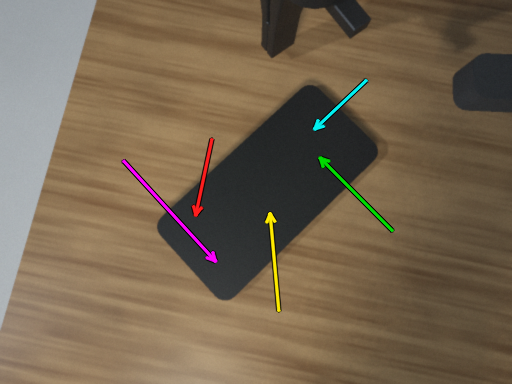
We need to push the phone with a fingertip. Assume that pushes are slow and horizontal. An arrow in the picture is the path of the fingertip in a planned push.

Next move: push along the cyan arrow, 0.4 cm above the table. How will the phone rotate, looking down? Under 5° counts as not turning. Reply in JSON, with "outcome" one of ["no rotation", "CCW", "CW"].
{"outcome": "no rotation"}

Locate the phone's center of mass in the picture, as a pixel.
(269, 188)
